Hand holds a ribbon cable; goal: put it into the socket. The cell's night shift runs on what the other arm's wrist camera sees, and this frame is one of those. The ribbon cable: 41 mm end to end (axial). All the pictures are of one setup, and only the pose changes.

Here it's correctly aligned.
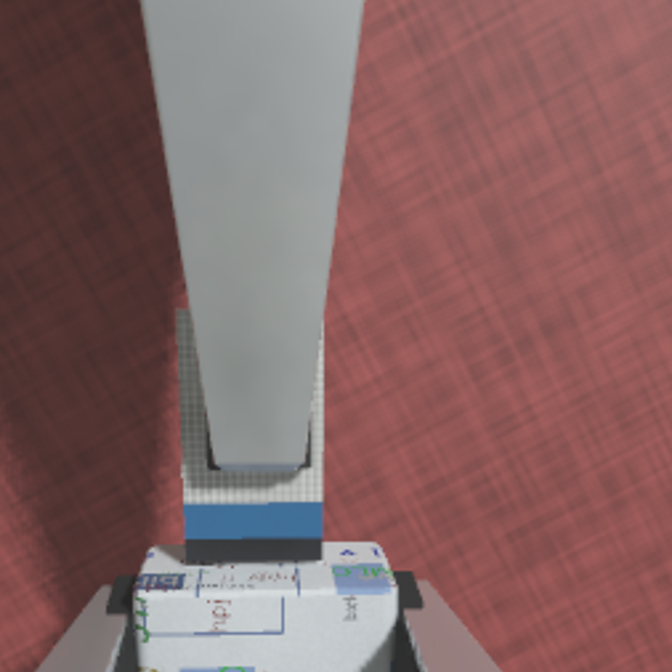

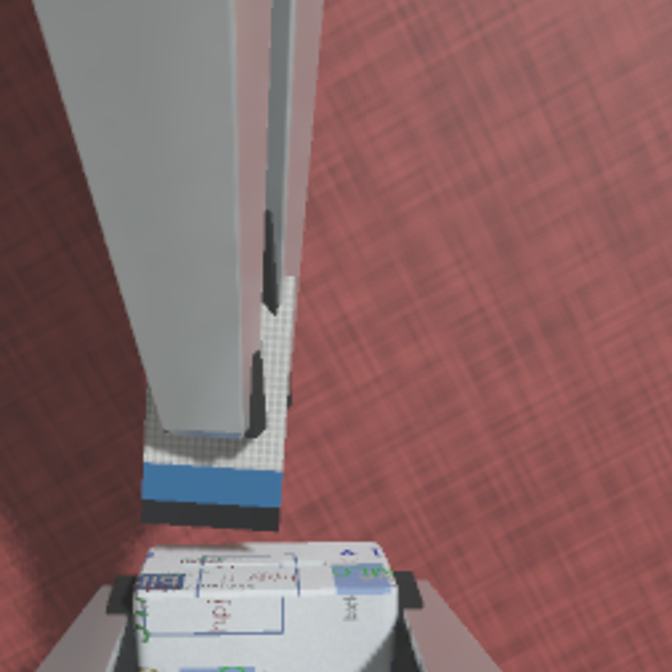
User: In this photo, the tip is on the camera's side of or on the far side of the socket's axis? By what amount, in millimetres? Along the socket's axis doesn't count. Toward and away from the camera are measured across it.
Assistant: 1 mm to the far side

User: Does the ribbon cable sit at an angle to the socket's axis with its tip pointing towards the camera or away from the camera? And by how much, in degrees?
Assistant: 8 degrees towards

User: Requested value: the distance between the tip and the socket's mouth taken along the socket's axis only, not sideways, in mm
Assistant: 7

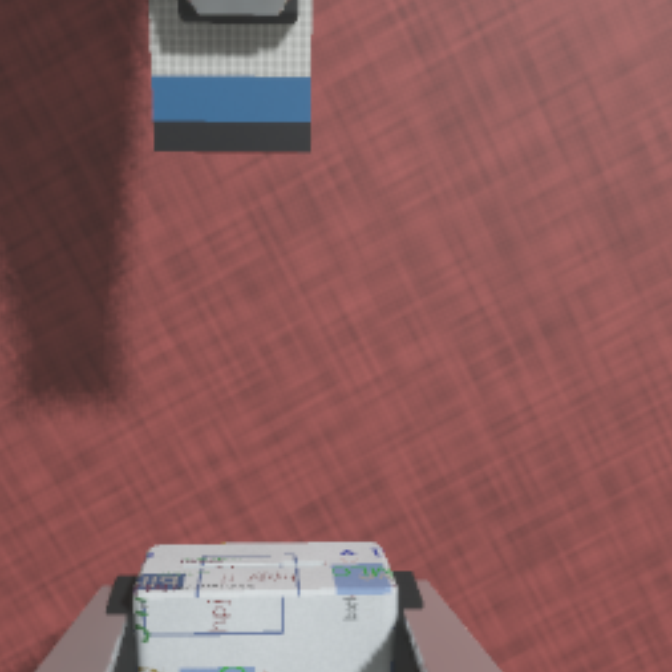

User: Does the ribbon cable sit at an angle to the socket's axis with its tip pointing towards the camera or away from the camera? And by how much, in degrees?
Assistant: 0 degrees

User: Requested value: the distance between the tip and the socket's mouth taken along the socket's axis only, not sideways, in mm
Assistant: 64

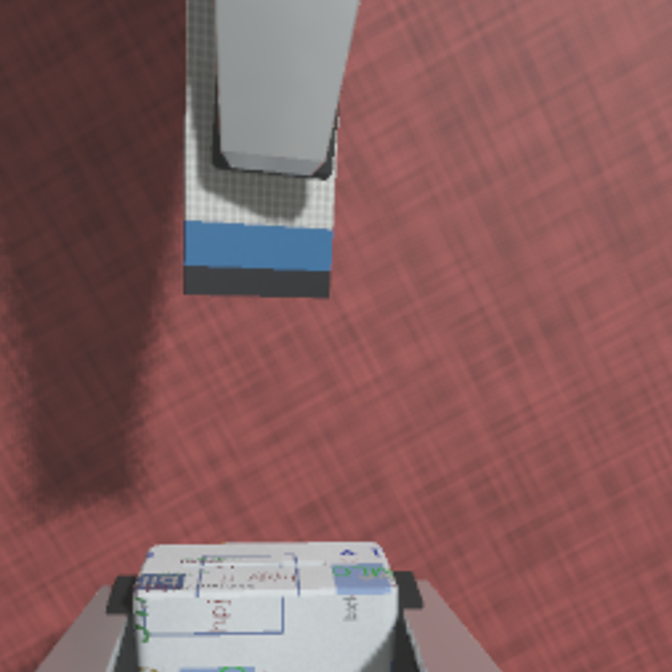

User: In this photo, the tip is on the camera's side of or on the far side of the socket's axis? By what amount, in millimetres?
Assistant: 5 mm to the camera's side

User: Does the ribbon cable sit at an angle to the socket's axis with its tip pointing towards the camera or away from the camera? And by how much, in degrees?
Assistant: 1 degree towards

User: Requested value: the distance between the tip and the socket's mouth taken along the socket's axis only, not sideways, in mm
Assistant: 44

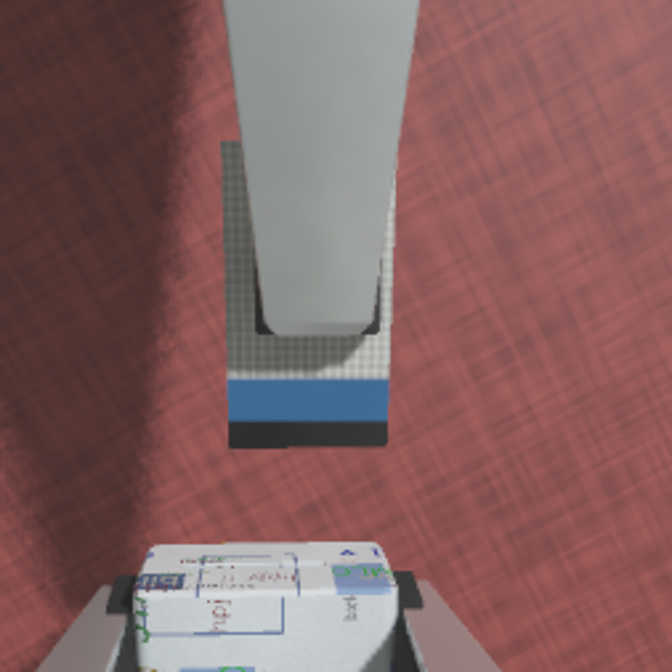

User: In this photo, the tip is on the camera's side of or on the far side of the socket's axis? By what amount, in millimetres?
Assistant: 13 mm to the camera's side

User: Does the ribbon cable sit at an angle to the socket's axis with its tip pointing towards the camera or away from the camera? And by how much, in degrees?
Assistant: 3 degrees away

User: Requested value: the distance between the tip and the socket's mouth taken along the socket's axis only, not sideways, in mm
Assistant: 23

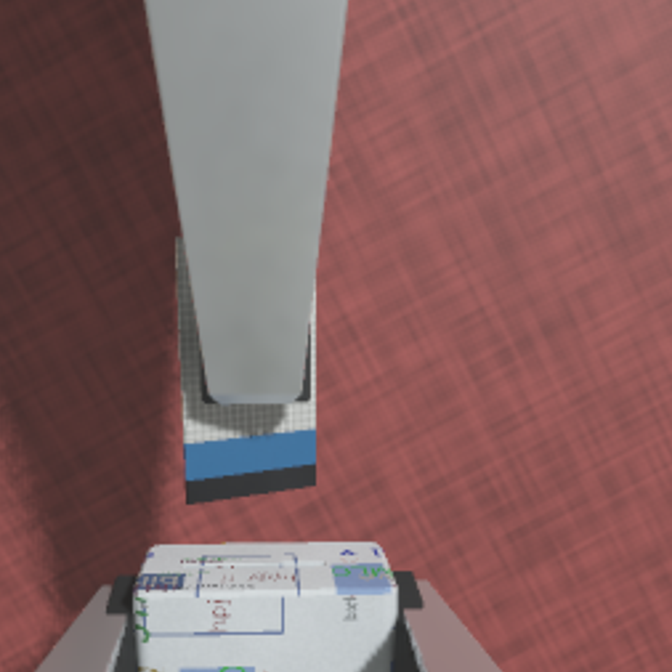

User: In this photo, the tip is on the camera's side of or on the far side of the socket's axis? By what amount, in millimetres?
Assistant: 2 mm to the far side

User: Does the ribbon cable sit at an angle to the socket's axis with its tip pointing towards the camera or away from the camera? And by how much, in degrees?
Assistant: 2 degrees away

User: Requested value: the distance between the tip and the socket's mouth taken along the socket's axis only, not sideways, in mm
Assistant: 12

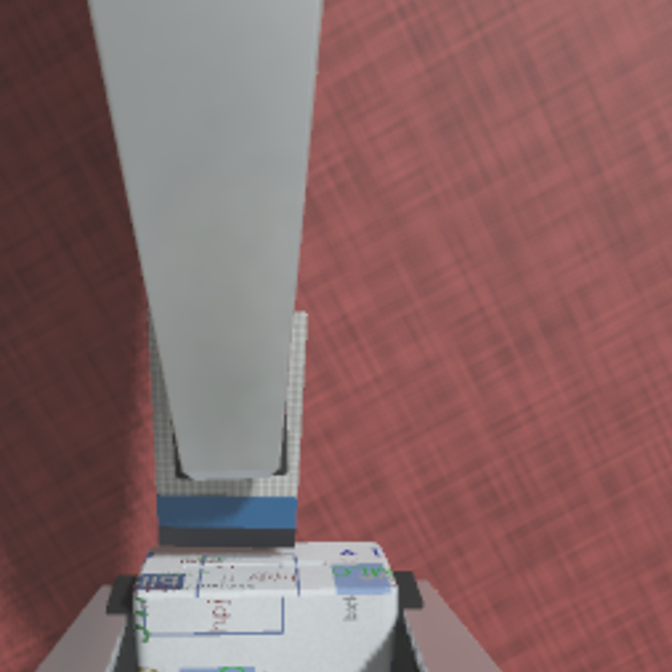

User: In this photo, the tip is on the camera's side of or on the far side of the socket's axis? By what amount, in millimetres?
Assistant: 2 mm to the far side

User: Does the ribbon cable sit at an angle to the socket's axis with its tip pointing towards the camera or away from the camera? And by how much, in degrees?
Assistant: 16 degrees away

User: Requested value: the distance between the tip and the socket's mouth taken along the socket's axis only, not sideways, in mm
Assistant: 3

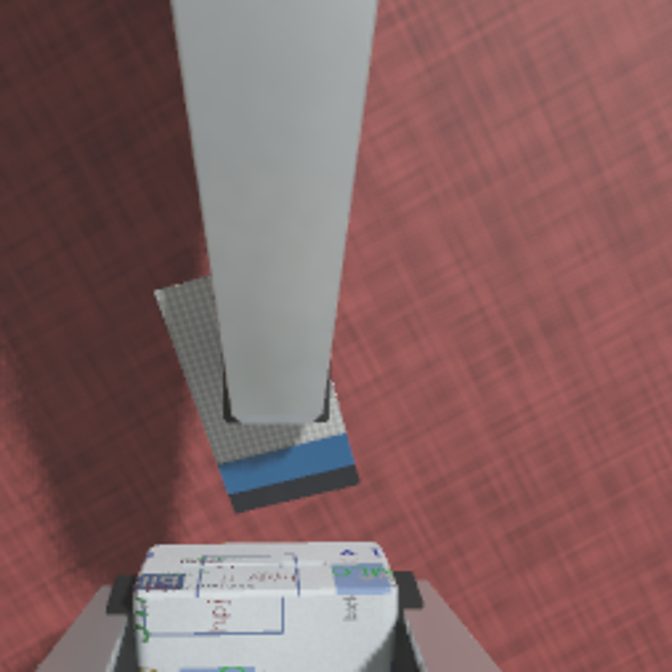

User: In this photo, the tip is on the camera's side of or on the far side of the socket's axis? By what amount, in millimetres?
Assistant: 9 mm to the far side

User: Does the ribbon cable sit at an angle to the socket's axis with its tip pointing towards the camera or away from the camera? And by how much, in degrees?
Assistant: 11 degrees away

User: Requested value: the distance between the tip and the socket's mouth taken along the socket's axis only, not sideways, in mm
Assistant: 9
